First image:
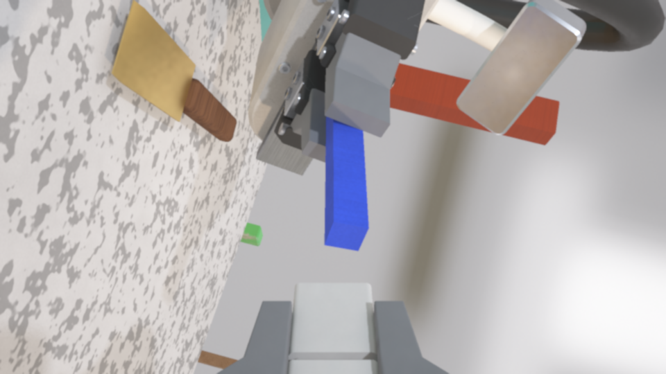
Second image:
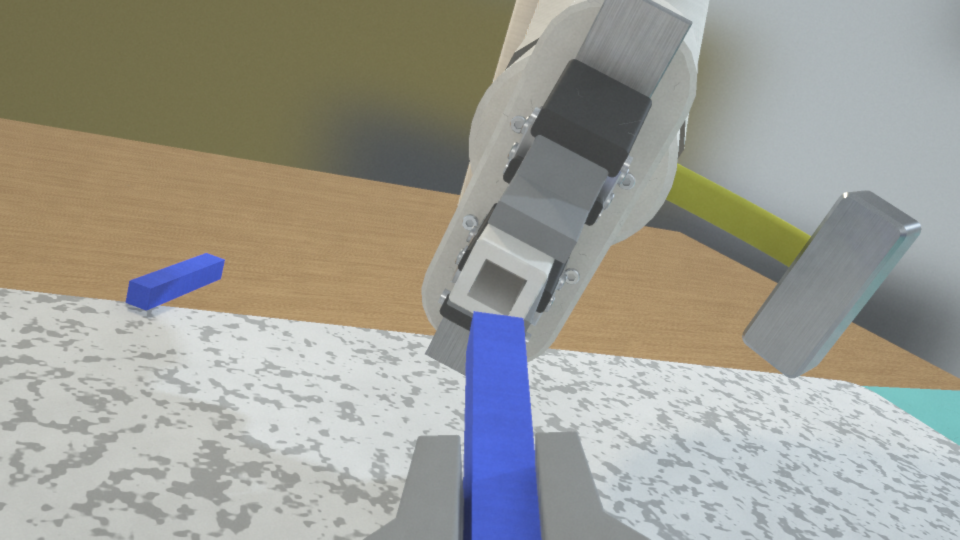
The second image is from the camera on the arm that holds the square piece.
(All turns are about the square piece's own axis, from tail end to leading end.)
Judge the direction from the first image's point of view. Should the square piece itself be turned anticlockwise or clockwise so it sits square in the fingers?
clockwise
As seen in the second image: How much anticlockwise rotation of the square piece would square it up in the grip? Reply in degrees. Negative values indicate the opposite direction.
11
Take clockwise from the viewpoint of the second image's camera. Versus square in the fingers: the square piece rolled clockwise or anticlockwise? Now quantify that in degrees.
clockwise, 11°
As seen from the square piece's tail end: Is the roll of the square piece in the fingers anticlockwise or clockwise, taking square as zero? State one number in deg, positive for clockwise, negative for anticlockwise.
11
